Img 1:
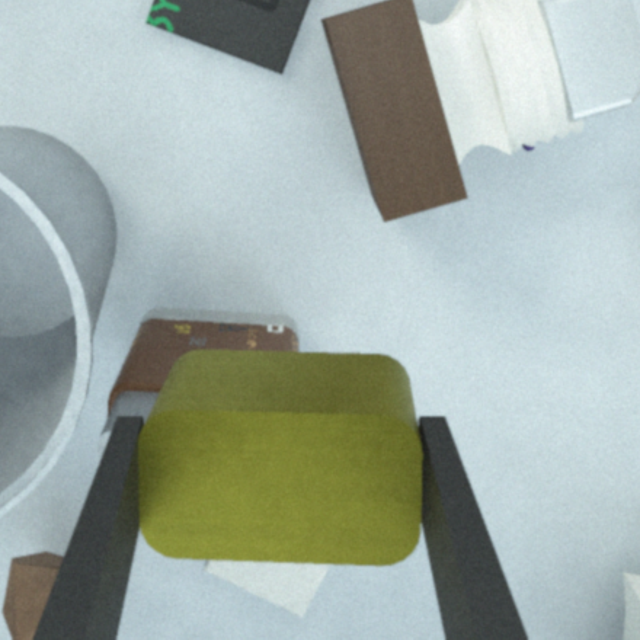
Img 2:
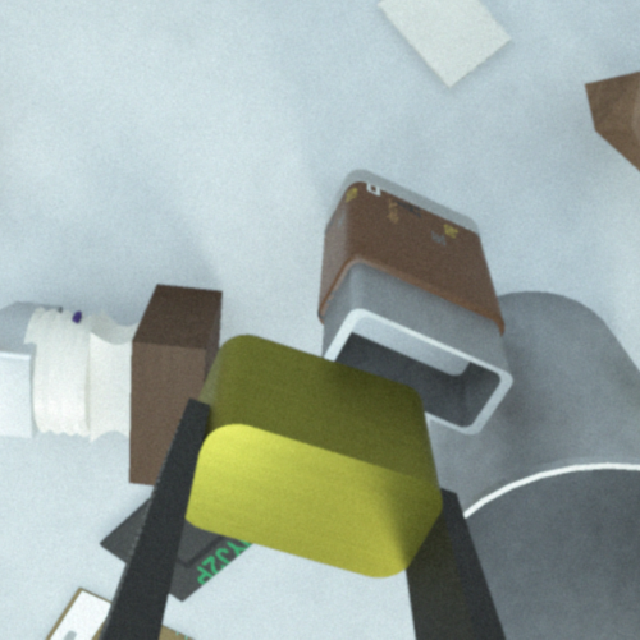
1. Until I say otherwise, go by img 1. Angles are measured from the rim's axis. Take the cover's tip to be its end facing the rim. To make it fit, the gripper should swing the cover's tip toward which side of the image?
Left
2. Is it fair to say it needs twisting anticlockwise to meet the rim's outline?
No
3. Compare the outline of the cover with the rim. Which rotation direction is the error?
Counterclockwise
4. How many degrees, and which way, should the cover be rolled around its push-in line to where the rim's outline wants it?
3° clockwise.
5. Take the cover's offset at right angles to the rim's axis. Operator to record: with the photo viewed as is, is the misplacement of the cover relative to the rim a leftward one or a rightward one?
Rightward
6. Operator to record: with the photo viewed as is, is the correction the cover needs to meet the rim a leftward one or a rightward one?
Leftward
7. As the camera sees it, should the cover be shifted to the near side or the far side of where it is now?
the far side
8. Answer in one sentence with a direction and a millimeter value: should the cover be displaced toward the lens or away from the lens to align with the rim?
It should be displaced 13.7 mm away from the lens.
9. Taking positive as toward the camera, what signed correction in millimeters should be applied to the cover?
-13.7 mm
